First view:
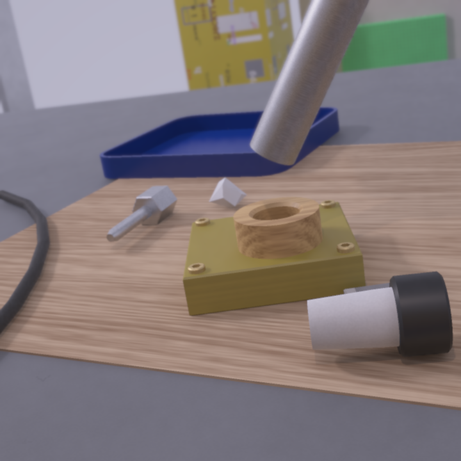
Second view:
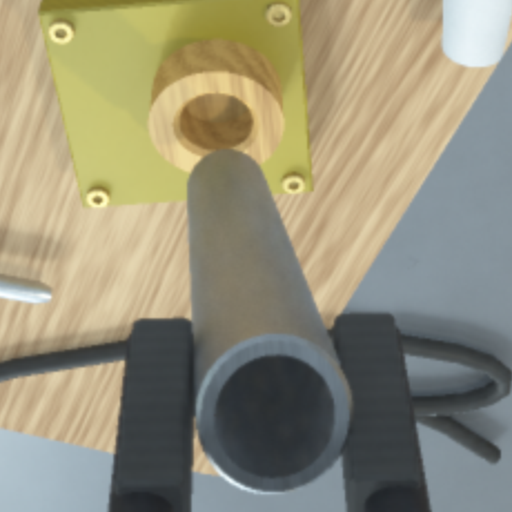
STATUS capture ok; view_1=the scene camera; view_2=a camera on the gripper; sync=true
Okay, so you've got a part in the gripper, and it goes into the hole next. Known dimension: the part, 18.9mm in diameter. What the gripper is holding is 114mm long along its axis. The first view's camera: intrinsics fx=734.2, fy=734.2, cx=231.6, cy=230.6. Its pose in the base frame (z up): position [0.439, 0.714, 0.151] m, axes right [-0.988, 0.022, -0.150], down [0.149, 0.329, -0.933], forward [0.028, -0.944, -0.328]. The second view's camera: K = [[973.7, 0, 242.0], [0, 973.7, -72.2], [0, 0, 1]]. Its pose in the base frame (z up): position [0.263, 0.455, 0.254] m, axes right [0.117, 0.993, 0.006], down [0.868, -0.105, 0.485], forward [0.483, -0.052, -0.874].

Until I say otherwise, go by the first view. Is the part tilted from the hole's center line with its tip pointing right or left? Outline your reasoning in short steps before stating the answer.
Tip at [272, 153]
50 mm back along its center line: [326, 31]
If it were straight, that would be at [254, 21]
The difference has a component of 69.4 px right
At about 2.75 px/mm, that's 69.4 / 2.75 = 25.2 mm
Its rear end leans asin(25.2 / 50) = 30° that way, so its tip points left
=> Left
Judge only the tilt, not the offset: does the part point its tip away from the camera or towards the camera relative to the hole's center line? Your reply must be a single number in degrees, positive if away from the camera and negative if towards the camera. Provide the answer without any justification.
7
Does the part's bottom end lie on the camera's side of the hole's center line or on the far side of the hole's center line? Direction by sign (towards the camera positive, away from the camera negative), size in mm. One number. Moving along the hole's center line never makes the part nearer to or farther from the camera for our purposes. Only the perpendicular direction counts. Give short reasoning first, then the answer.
The first view: tip at [272, 153], hole at [275, 210]
The second view: tip at [226, 189], hole at [216, 126]
Let g be the gap along the axis, d the offset away from the first view's camera, and s the offset to the right in the first view
s ≈ 1.7 mm
In the first view it looks 22.5 mm out along the axis: 0.95 g + 0.31 d = 22.5
In the second view it looks 2.9 mm across the axis (right is positive): -0.99 d - 0.11 s = 2.9
Solving: g = 24.7 mm, d = -3.1 mm
=> 3.1
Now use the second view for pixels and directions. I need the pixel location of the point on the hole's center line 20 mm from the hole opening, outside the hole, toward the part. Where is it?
[214, 181]
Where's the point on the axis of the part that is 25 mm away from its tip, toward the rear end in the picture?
[232, 217]
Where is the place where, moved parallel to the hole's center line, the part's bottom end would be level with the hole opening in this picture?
[227, 120]
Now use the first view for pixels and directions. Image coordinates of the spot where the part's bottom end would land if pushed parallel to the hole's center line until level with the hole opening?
[280, 212]
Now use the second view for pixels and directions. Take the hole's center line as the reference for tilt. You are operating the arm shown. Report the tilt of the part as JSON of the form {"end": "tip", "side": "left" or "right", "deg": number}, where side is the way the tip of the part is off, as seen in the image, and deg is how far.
{"end": "tip", "side": "left", "deg": 3}
